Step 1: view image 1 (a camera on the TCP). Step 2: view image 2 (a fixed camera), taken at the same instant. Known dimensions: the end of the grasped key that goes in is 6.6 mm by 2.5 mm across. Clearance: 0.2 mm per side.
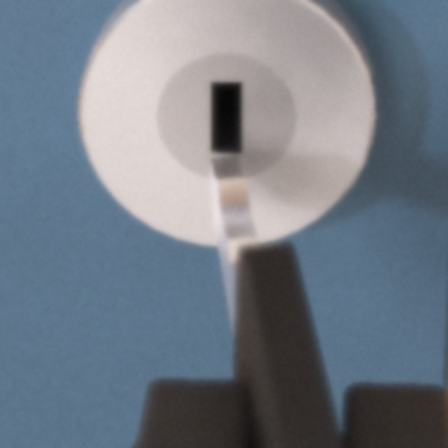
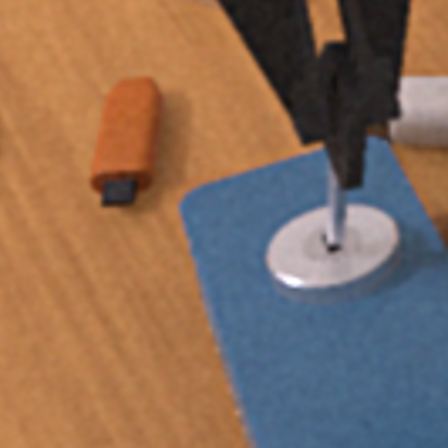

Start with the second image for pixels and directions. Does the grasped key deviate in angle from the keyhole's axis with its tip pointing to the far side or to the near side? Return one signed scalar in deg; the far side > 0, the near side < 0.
8
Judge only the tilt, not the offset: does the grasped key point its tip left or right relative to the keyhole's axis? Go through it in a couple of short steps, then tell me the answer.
Tip at (333, 242)
30 mm back along its center line: (341, 122)
If it were straight, that would be at (305, 115)
The difference has a component of 33.6 px right
At about 5.23 px/mm, that's 33.6 / 5.23 = 6.4 mm
Its tail end leans asin(6.4 / 30) = 12° that way, so its tip points left
Answer: left
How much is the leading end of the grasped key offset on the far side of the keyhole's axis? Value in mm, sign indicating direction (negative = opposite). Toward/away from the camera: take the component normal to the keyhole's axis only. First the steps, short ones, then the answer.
The second image: tip at (333, 242), keyhole at (331, 242)
The first image: tip at (224, 166), keyhole at (226, 117)
Let g be the gap along the axis, d the offset away from the second image's camera, and s the offset to the right in the second image
s ≈ 0.4 mm
In the second image it looks 0.0 mm out along the axis: 0.83 g + 0.56 d = 0.0
In the first image it looks 4.2 mm out along the axis: 0.46 g - 0.89 d - 0.02 s = 4.2
Solving: g = 2.4 mm, d = -3.5 mm
Answer: -3.5
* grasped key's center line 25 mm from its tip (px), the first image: (266, 388)
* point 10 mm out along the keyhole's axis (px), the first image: (217, 174)
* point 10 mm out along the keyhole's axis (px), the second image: (322, 201)
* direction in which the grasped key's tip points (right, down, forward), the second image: [-0.08, 0.88, 0.47]
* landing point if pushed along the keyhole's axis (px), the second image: (336, 252)
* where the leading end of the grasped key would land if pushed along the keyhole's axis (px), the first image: (226, 153)
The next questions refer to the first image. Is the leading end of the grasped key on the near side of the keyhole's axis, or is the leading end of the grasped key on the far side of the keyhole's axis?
far side
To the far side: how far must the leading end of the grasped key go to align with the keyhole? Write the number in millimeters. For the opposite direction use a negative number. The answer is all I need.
-3.5
